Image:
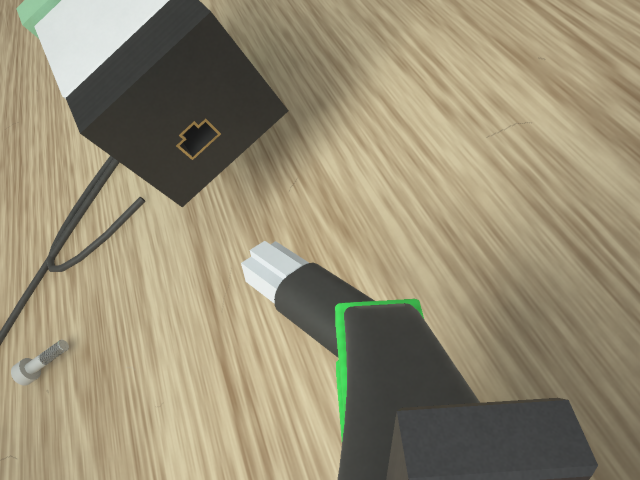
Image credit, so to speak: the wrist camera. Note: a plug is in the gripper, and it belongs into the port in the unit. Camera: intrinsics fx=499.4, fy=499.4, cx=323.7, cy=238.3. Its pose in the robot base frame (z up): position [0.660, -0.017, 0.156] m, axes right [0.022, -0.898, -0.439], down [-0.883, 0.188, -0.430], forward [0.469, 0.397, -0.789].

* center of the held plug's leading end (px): x=260, y=260
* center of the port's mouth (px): x=198, y=139
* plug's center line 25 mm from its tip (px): x=324, y=306
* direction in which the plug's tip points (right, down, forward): [-0.69, -0.40, 0.60]
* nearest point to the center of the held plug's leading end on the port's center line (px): x=275, y=249
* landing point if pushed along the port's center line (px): x=186, y=148
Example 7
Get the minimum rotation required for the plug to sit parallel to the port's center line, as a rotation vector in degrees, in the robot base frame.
[0, 0, -16]
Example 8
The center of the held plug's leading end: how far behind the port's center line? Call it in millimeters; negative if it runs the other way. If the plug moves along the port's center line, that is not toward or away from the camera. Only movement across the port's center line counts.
+0.3
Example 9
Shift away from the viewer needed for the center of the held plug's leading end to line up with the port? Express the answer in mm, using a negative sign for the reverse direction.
-0.3
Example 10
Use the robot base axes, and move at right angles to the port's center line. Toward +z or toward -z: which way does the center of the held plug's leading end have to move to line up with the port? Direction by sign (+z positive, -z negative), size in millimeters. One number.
-0.8
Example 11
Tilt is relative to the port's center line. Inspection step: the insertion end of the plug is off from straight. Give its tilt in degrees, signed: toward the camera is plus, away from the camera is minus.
-3°
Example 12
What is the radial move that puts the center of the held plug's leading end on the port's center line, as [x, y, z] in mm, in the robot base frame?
[2.9, -4.1, -0.8]
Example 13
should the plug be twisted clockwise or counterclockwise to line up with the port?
counterclockwise
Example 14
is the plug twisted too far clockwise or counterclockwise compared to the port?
clockwise
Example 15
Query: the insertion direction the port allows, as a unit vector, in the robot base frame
[0.82, 0.57, 0.00]
